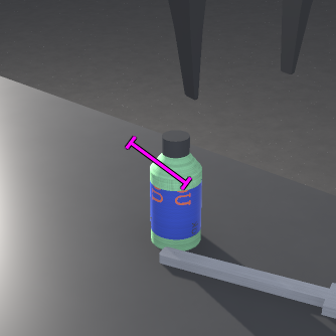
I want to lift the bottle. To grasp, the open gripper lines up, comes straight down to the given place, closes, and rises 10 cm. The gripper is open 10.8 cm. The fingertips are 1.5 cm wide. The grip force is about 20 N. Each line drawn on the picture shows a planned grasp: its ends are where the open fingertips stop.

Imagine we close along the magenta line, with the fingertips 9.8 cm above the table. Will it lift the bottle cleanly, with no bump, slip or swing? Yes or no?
No
